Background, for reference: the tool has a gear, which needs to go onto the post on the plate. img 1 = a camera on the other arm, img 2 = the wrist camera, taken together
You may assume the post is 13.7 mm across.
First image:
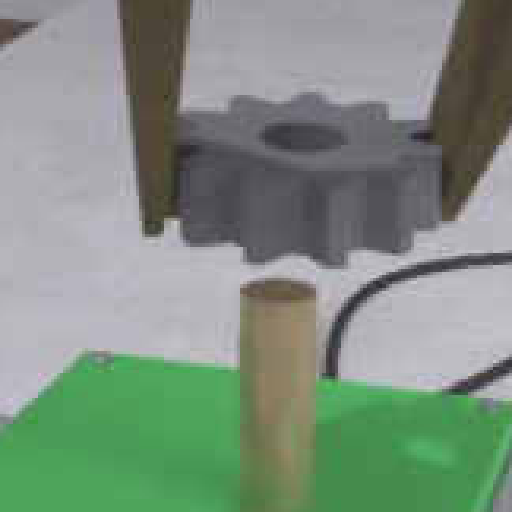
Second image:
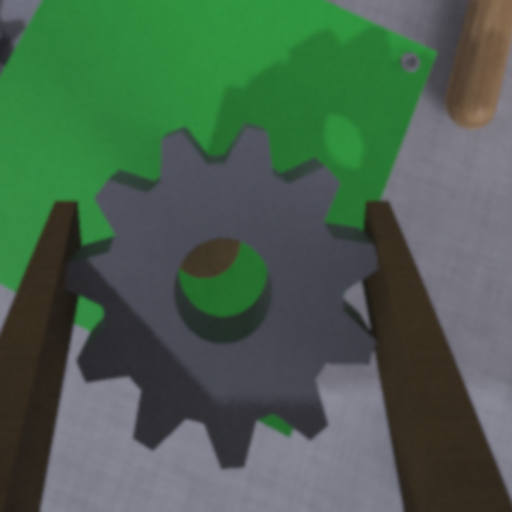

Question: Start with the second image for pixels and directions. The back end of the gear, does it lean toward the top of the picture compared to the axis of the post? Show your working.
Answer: Leading end at [222, 268]
10 mm back along its center line: [223, 283]
If it were straight, that would be at [224, 276]
The difference has a component of 6.9 px toward the bottom of the picture
At about 7.08 px/mm, that's 6.9 / 7.08 = 1.0 mm
Its back end leans asin(1.0 / 10) = 6° that way, so its leading end points toward the top of the picture
Answer: No
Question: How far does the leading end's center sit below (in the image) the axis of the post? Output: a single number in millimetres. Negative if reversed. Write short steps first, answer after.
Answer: Leading end at [222, 268], post at [204, 238]
Gap along the axis ≈ 15.4 mm
Pushed straight on, it lands at [220, 257]
Its miss has a component of 18.9 px toward the bottom of the picture
Scale that way ≈ 5.84 px/mm
Offset = 18.9 / 5.84 = 3.2 mm
Answer: 3.2
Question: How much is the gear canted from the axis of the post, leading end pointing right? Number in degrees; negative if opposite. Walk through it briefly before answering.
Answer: Leading end at [222, 268]
10 mm back along its center line: [223, 283]
If it were straight, that would be at [224, 276]
The difference has a component of 1.6 px left
At about 6.45 px/mm, that's 1.6 / 6.45 = 0.2 mm
Its back end leans asin(0.2 / 10) = 1° that way, so its leading end points right
Answer: 1
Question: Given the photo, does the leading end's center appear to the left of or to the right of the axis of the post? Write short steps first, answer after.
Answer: Leading end at [222, 268], post at [204, 238]
Gap along the axis ≈ 15.4 mm
Pushed straight on, it lands at [220, 257]
Its miss has a component of 16.4 px right
Scale that way ≈ 5.38 px/mm
Offset = 16.4 / 5.38 = 3.0 mm
Answer: Right
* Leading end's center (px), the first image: [302, 212]
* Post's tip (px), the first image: [279, 291]
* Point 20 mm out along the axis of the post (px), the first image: [282, 181]
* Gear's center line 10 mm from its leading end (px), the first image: [303, 158]
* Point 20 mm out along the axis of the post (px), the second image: [204, 250]
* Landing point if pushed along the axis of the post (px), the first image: [299, 296]
